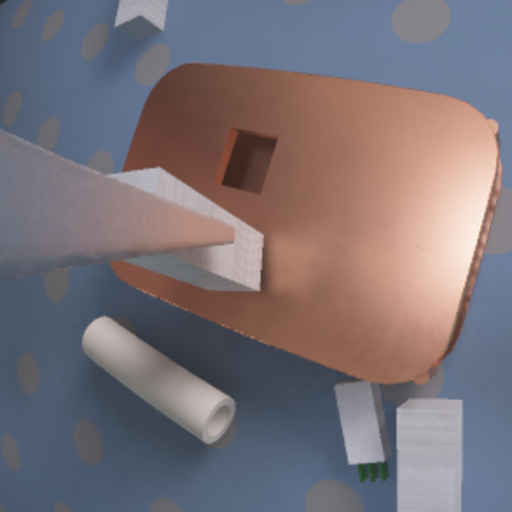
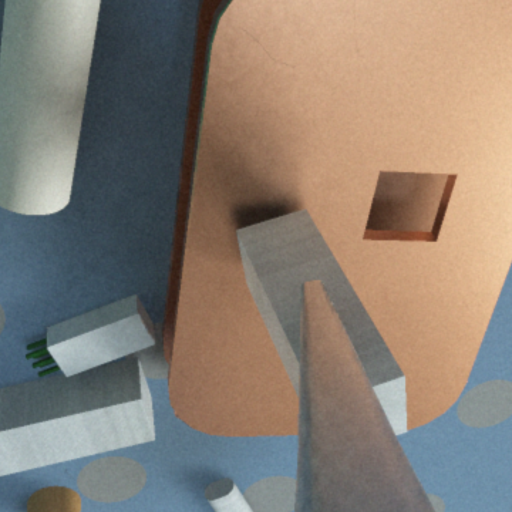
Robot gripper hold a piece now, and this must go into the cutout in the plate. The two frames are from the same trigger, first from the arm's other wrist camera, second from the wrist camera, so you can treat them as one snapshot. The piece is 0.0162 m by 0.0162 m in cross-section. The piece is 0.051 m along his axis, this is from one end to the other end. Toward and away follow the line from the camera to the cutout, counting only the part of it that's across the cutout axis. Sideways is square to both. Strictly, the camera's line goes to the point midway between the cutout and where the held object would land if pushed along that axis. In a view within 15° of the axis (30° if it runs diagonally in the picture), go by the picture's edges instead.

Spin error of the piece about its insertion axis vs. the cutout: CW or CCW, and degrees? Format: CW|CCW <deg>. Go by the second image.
CCW 17.1

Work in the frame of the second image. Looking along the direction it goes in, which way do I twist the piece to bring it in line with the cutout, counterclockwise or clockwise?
Twist it 17.1° clockwise.

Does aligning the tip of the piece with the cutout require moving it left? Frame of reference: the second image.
No

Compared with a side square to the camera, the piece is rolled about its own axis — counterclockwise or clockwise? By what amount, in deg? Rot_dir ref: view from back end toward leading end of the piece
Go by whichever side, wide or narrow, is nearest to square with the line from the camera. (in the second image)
13.6 degrees clockwise

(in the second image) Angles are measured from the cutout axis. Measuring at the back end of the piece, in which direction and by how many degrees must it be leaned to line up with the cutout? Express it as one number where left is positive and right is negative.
+6.1°

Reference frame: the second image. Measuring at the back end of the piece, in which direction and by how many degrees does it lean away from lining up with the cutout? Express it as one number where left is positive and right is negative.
-6.1°

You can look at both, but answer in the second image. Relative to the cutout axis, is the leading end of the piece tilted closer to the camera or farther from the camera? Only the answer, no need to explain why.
Closer

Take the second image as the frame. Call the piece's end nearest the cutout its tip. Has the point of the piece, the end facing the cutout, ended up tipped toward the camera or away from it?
Toward the camera
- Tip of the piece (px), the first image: (236,263)
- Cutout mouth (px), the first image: (245,159)
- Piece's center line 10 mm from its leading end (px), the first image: (219,255)
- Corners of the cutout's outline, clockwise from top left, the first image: (231,127), (279,136), (260,194), (213,182)
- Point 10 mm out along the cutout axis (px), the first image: (227,150)
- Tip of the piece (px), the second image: (275,247)
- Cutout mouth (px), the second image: (409,207)
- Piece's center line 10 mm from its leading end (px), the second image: (290,275)
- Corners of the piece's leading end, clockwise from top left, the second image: (236,230), (306,208), (312,262), (246,283)
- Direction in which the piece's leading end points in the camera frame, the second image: [-0.29, -0.60, 0.75]
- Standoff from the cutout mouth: 3 mm
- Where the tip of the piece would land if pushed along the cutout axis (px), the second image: (273,239)
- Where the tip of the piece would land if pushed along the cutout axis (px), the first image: (242,263)
